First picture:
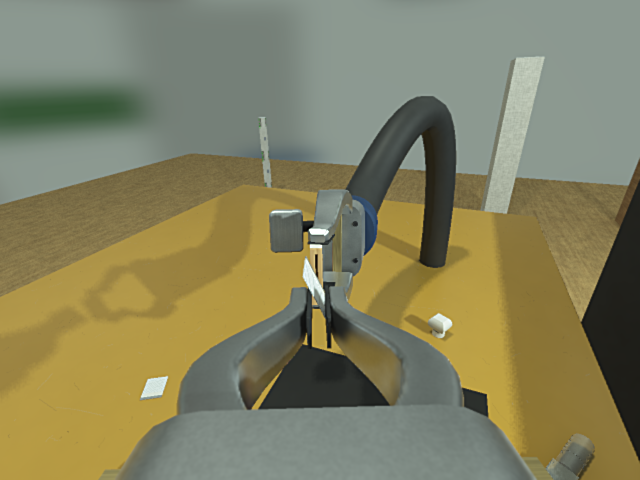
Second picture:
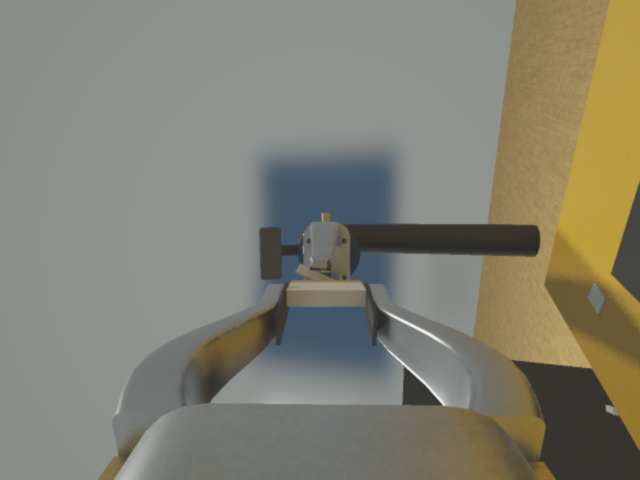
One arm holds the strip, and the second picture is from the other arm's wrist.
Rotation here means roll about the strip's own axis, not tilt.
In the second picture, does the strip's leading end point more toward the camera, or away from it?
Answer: toward

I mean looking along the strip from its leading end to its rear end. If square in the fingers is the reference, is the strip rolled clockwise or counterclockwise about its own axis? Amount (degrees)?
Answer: clockwise, 25°

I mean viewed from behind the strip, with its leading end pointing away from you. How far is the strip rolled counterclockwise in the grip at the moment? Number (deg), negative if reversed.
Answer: 25
